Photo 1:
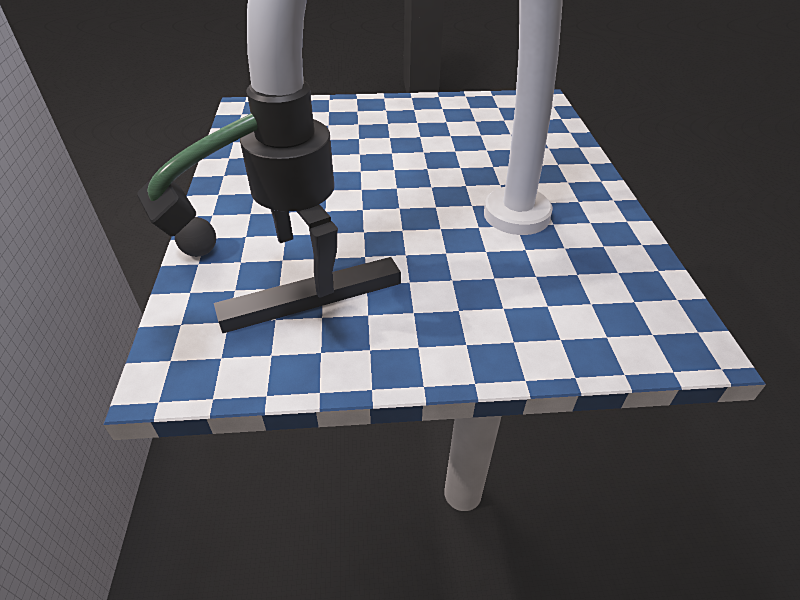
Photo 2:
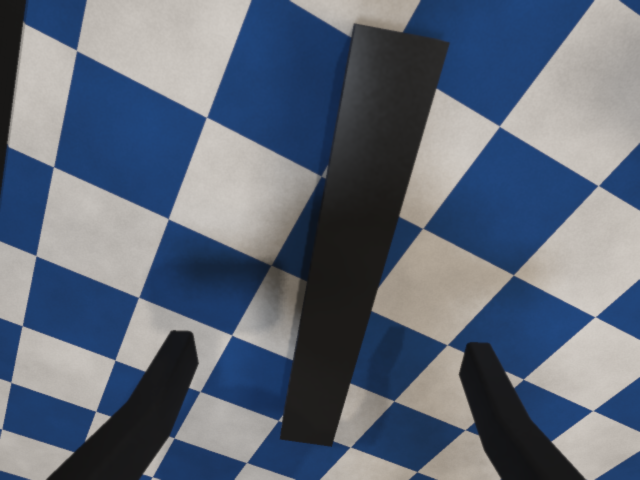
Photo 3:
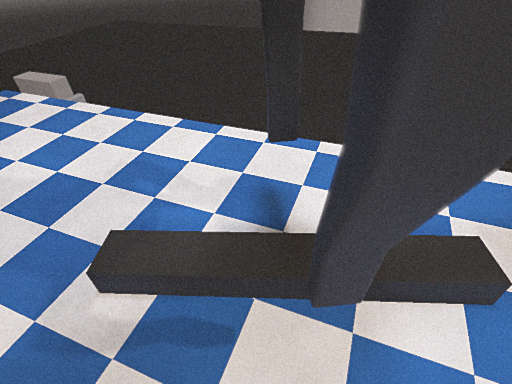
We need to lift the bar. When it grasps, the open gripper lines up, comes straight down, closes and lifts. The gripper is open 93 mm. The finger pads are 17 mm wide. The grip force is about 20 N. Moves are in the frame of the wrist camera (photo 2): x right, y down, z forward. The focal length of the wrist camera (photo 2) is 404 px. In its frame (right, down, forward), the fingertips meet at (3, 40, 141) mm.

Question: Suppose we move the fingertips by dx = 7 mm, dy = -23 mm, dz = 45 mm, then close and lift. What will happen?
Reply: It's held firmly, and lifts cleanly.

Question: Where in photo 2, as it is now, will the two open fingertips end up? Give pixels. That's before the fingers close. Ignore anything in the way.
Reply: (241, 273) and (443, 281)

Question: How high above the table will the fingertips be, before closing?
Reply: 7 mm

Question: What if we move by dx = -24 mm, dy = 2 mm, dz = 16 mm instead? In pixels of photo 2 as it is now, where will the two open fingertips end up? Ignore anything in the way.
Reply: (147, 342) and (385, 352)

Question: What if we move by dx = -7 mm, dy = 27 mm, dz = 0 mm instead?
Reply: (176, 424) and (442, 436)

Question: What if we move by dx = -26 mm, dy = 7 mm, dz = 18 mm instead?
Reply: (145, 354) and (380, 364)

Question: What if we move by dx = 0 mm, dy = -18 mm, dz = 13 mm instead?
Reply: (206, 292) and (450, 301)
